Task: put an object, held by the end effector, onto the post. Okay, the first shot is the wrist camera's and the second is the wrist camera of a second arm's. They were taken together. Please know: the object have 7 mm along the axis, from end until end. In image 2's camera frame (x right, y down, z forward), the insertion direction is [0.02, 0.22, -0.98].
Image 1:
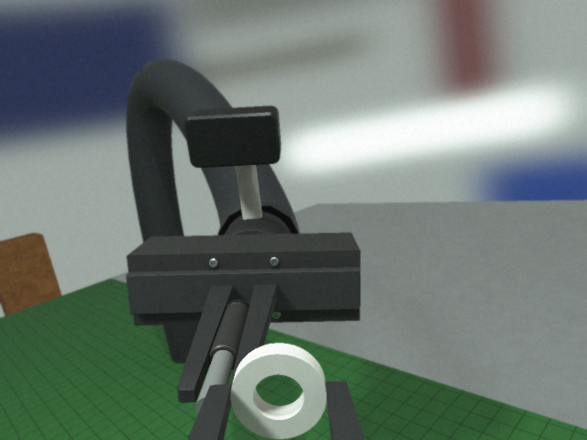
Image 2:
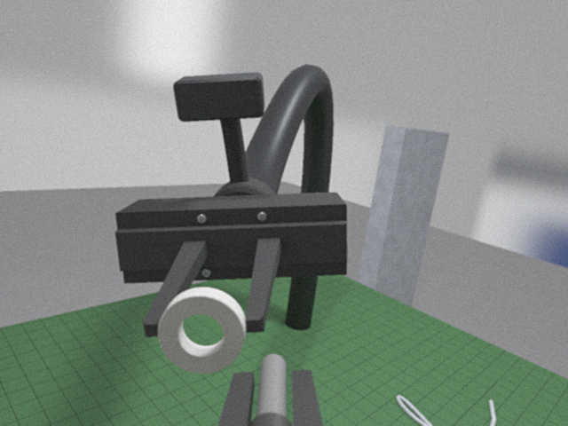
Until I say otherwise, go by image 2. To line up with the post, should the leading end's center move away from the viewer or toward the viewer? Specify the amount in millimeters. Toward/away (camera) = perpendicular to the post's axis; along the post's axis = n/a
4.2 mm away

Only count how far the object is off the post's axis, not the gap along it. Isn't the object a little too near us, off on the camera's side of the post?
Yes

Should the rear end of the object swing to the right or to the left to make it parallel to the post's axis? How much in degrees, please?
1 degree left

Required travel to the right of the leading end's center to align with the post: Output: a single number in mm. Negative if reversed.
25.8

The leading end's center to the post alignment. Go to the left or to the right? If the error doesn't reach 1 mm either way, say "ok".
Right
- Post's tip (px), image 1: (208, 408)
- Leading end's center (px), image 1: (279, 384)
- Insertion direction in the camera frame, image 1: [-0.01, -0.22, 0.98]
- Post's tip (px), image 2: (273, 365)
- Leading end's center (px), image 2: (201, 335)
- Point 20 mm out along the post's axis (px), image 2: (274, 335)
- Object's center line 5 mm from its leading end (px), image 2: (204, 328)
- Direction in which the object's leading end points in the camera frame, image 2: [0.00, 0.22, -0.98]
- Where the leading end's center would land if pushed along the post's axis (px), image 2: (199, 340)
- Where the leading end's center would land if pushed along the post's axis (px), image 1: (280, 379)
